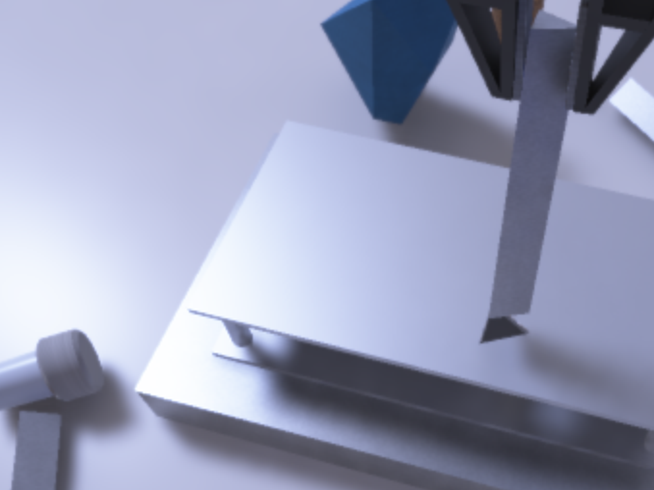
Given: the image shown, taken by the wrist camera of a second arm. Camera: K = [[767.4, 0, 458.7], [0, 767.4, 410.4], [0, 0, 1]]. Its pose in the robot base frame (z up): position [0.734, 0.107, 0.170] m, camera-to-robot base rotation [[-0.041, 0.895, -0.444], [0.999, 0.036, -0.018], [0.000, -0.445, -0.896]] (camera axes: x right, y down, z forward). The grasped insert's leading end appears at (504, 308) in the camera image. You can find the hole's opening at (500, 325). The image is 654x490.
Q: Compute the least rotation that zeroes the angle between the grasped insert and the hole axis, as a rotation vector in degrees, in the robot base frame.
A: [4, 17, 0]
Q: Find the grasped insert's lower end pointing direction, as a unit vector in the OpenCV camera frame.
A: [-0.08, 0.69, 0.72]
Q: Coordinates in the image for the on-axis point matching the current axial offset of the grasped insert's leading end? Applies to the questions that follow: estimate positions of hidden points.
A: (502, 304)
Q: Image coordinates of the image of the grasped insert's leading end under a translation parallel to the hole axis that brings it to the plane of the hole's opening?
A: (502, 329)
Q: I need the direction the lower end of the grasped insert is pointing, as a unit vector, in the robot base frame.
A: [0.30, -0.07, -0.95]
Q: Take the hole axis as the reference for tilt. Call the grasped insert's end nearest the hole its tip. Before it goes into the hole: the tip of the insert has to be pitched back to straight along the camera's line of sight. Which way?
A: Away from the lens
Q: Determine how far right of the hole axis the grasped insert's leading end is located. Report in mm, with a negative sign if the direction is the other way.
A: 0.5
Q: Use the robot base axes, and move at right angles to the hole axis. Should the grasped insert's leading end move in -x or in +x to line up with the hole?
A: -x
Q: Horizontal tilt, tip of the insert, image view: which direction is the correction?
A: Right
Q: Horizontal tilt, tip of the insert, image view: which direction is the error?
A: Left
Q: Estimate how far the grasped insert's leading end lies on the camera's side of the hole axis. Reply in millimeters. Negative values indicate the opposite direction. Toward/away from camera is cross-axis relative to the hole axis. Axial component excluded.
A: 0.9
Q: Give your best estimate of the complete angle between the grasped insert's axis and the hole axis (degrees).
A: 18°
